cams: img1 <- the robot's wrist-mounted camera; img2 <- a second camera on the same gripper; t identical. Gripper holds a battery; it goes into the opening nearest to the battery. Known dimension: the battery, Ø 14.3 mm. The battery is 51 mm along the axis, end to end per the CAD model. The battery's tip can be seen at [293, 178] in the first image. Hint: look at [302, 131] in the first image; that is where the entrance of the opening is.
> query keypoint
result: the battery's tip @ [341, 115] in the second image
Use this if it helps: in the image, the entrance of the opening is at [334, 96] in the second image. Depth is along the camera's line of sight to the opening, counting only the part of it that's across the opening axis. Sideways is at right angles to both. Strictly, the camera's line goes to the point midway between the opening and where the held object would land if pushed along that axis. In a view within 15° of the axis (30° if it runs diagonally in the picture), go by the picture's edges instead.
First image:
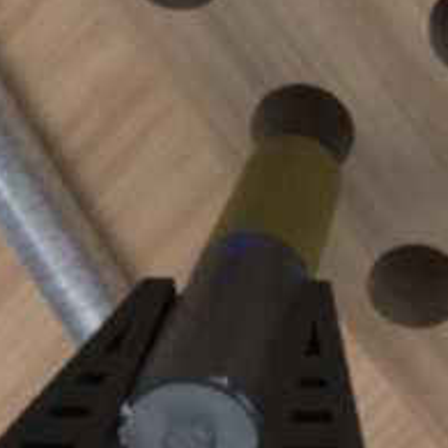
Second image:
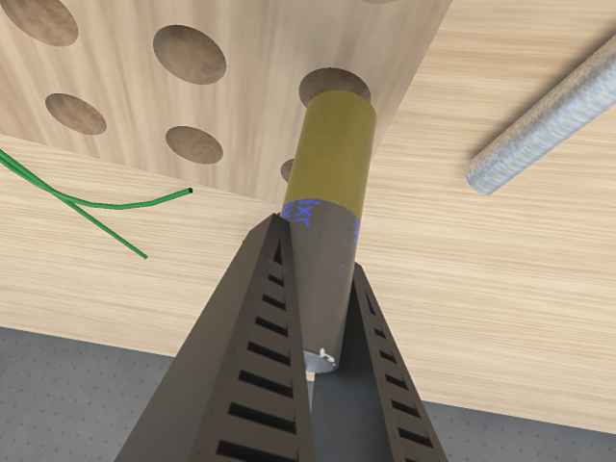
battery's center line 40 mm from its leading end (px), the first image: [218, 368]
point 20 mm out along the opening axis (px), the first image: [273, 202]

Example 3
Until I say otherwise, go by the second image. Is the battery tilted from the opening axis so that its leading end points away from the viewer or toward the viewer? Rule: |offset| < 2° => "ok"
ok
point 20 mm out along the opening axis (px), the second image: [318, 171]
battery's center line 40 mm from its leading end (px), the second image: [304, 299]
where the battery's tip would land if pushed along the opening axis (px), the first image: [303, 154]
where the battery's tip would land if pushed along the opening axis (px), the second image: [347, 88]

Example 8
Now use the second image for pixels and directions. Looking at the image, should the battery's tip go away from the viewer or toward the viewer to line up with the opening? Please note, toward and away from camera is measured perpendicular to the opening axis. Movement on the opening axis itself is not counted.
away

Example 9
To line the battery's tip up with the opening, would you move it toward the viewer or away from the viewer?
away
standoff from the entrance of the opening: 7.4 mm

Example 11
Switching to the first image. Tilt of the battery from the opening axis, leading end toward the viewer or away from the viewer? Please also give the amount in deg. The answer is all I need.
0°
